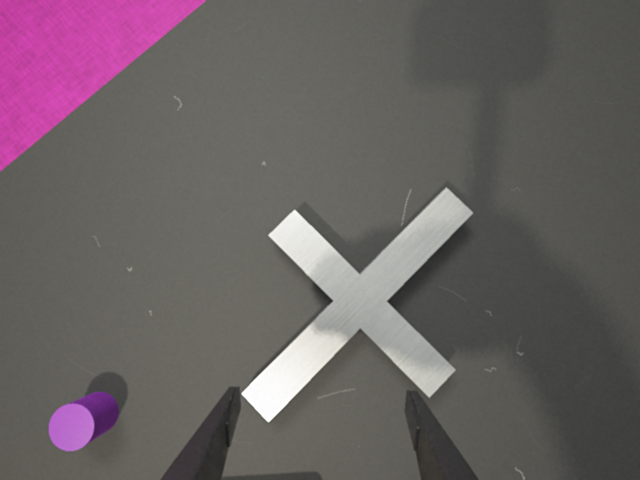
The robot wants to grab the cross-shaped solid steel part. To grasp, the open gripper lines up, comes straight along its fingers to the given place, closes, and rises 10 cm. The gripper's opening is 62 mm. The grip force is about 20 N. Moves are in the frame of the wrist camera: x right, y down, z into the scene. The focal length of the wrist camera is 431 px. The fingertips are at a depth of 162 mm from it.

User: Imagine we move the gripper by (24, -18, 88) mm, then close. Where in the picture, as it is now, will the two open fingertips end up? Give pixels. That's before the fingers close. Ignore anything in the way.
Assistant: (309, 310) and (416, 312)

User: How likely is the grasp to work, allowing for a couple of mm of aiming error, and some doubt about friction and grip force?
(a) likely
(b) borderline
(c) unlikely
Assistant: c
